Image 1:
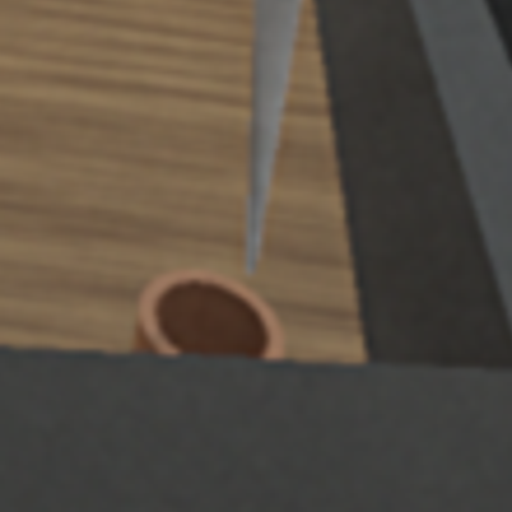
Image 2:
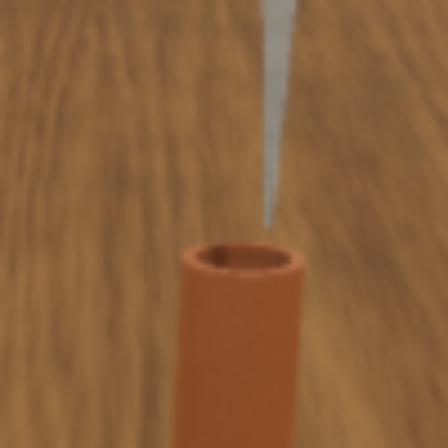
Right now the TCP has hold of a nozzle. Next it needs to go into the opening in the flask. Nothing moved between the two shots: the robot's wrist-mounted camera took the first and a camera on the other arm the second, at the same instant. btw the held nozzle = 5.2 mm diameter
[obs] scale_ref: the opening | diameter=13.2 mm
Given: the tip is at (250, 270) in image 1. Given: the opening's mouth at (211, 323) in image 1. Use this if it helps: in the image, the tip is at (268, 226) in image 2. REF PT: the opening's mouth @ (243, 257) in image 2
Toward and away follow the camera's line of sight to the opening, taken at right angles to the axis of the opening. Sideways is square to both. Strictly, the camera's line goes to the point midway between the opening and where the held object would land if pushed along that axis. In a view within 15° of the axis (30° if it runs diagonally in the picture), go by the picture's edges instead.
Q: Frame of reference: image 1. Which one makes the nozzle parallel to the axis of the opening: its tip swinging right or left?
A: left
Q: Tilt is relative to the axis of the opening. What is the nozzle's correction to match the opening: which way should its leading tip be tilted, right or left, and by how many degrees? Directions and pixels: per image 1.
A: Left, 5 degrees
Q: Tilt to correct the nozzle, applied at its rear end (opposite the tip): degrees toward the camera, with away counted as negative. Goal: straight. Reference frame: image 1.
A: -2°
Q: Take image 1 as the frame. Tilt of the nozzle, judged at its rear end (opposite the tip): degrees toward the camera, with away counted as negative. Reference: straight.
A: 2°
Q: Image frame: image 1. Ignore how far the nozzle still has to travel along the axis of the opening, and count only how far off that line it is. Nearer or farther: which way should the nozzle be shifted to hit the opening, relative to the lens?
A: Nearer
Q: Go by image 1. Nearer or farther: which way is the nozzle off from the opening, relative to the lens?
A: Farther
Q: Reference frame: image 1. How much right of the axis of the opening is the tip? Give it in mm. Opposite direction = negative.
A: 3
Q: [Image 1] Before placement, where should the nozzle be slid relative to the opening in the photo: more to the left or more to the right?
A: It should be slid more to the left.
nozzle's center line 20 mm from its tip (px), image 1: (264, 122)
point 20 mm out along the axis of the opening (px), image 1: (241, 177)
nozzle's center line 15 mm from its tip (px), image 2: (273, 112)
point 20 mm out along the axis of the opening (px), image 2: (252, 109)
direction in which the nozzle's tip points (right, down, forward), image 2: [-0.04, 1.00, -0.06]
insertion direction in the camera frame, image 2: [-0.06, 1.00, 0.04]
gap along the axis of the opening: 5 mm
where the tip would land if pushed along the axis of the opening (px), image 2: (266, 266)
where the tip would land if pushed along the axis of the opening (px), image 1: (242, 308)
